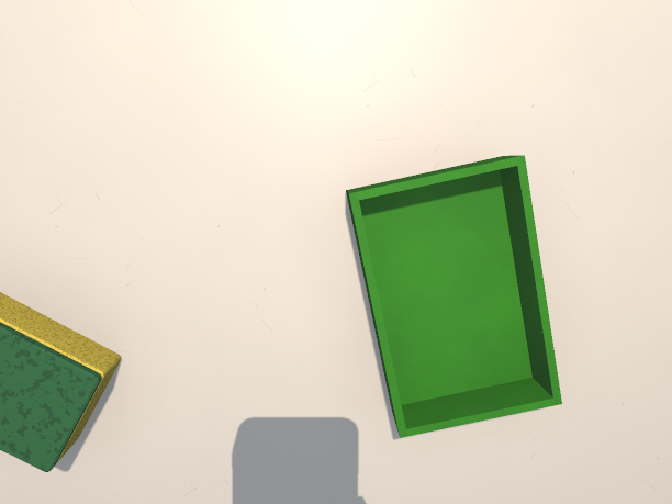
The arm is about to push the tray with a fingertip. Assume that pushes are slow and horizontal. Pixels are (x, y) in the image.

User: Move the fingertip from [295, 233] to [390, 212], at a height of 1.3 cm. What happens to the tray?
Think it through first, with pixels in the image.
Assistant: In the image, it goes mostly right.
The center of mass is at [449, 293].
The push's line passes above the center of mass.
Pushing right, above the center of mass, turns it clockwise.
Answer: It slides, and turns clockwise by about 20° (seen from above).
